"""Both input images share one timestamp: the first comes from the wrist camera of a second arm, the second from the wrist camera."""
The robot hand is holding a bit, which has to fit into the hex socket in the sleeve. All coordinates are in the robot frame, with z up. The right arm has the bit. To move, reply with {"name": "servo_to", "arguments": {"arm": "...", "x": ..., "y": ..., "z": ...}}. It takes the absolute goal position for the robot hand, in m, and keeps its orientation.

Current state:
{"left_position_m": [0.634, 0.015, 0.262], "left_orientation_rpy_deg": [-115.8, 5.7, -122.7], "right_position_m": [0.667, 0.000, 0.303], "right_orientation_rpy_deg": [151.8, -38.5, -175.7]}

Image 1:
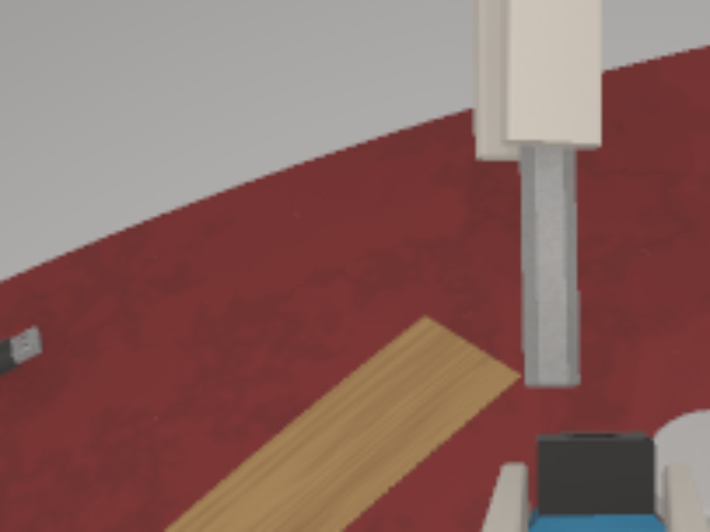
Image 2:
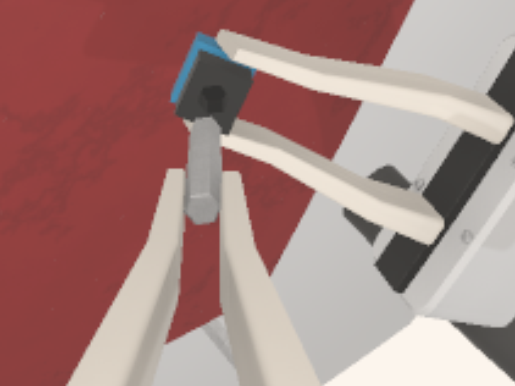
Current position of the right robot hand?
[0.667, 0.000, 0.303]
